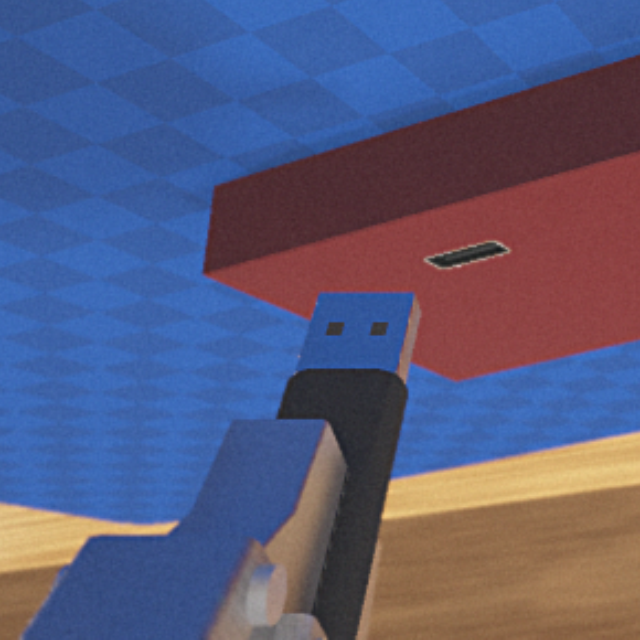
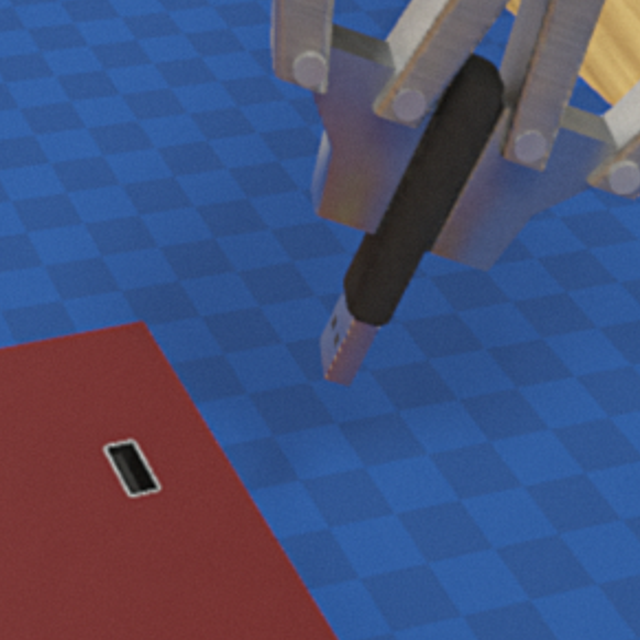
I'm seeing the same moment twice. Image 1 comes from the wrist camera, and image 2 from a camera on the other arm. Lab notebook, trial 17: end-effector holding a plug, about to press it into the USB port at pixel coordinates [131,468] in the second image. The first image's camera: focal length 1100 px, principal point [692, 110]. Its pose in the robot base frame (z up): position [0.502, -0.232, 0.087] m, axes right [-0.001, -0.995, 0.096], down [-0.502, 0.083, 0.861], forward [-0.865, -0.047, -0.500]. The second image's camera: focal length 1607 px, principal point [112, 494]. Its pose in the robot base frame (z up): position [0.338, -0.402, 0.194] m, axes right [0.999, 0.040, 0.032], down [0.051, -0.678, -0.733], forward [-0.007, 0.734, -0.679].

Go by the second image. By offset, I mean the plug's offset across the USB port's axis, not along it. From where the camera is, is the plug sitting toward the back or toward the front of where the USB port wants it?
back

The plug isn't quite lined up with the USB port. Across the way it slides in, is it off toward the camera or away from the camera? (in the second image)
away

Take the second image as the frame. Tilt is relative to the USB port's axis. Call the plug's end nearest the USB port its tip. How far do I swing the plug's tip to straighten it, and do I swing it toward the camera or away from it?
7°, away from the camera

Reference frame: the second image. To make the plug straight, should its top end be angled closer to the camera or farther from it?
It should be angled closer to the camera.

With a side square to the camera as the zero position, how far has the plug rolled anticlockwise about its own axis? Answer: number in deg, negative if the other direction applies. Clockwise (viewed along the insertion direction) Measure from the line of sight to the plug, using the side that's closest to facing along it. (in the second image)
18

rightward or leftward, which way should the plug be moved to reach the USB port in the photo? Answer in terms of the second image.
leftward

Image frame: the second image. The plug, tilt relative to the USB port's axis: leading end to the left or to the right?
left

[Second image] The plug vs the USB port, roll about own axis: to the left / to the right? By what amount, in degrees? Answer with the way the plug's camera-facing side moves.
23° left
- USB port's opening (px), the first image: [467, 255]
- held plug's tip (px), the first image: [370, 301]
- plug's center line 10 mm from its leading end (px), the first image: [353, 370]
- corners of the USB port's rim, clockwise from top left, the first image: [425, 258], [493, 240], [509, 251], [442, 268]
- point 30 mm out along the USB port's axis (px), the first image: [466, 445]
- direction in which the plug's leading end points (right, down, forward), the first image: [0.00, -0.69, 0.73]
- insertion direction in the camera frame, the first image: [-0.10, -0.86, 0.50]
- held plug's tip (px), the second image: [334, 363]
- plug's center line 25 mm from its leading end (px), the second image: [399, 232]
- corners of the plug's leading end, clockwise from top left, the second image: [318, 339], [344, 347], [350, 388], [323, 380]
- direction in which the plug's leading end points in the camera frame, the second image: [-0.32, 0.75, 0.58]
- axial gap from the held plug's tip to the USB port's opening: 19 mm
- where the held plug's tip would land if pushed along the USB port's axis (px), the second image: [320, 452]
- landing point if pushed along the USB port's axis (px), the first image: [378, 167]
